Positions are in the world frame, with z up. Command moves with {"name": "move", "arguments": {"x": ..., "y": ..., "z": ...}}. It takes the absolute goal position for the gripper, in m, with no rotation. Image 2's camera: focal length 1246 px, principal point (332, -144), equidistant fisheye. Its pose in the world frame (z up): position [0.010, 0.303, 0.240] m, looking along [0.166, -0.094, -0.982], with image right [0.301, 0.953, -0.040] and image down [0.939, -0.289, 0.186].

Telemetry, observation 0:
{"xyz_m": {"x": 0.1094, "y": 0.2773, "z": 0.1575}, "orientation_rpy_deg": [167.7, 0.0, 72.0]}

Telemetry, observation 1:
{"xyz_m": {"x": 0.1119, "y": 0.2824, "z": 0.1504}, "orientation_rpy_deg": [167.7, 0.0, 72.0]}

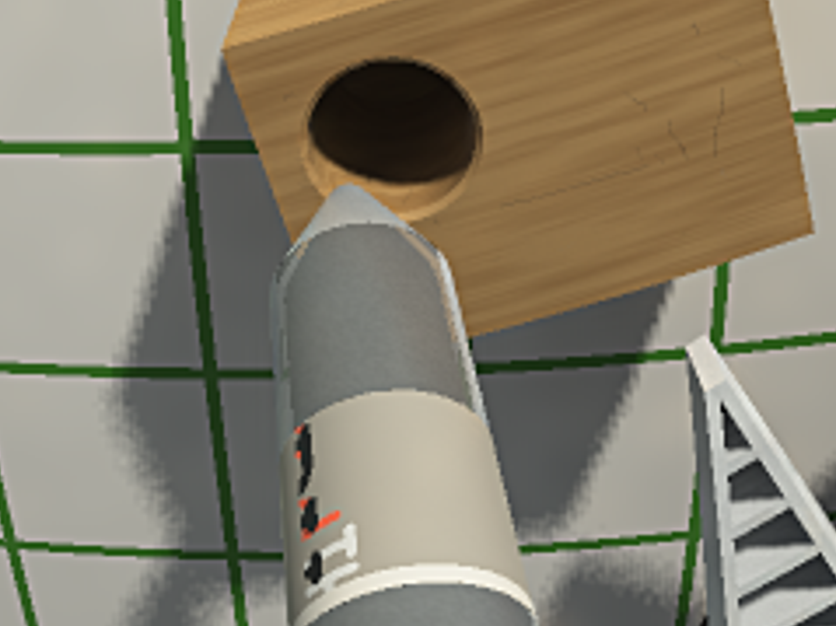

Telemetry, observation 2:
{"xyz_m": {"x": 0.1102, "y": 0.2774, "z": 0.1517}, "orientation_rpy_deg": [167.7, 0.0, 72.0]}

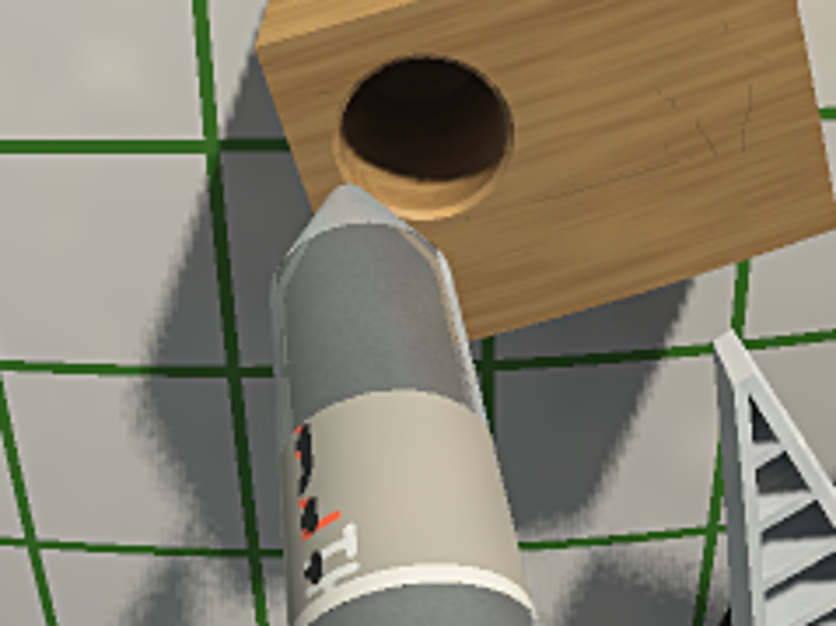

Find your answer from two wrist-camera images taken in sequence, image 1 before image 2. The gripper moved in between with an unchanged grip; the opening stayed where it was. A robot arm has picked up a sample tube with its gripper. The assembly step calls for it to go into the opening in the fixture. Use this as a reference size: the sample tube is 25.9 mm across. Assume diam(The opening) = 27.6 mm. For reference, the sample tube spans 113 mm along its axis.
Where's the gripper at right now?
{"x": 0.1102, "y": 0.2774, "z": 0.1517}
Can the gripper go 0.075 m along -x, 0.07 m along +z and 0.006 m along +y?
{"name": "move", "arguments": {"x": 0.0352, "y": 0.2834, "z": 0.2217}}
